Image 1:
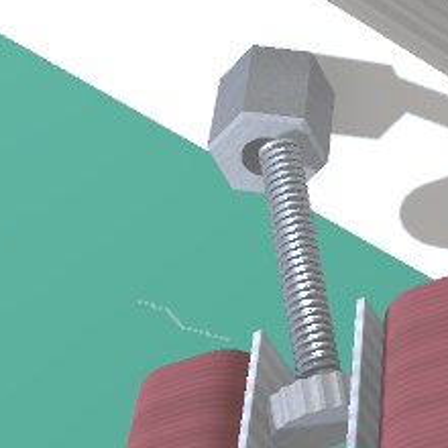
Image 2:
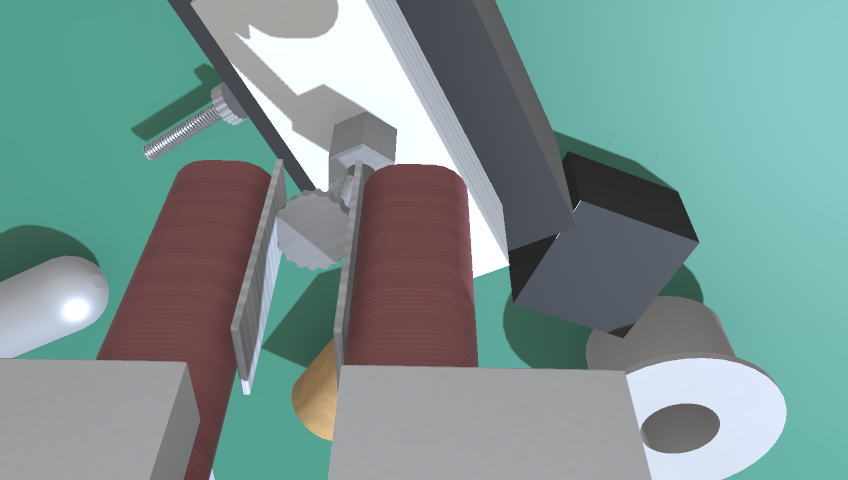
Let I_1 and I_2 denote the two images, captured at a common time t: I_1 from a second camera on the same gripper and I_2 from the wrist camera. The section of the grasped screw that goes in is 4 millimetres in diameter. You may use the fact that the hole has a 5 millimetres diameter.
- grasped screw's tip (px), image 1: (279, 148)
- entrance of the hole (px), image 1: (267, 157)
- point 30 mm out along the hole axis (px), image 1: (230, 422)
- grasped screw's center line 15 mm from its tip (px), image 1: (305, 298)
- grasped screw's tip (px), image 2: (347, 186)
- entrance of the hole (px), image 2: (360, 177)
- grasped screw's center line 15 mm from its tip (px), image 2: (330, 209)
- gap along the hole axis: 0.8 mm
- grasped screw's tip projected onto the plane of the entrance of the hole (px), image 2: (348, 183)
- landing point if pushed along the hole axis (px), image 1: (279, 141)
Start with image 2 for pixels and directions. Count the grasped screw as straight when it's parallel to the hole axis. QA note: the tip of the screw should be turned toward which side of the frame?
Left
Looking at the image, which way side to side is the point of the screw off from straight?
Right
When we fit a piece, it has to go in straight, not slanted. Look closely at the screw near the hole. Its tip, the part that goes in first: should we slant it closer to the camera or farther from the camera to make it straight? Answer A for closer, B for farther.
A
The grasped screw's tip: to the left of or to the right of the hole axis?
left
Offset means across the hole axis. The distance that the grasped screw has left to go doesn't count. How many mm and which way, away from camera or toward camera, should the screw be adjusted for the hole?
1.5 mm toward the camera.
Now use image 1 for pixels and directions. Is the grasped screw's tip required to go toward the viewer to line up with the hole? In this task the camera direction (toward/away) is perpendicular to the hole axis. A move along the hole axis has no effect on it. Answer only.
no
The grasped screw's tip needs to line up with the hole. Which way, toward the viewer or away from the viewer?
away
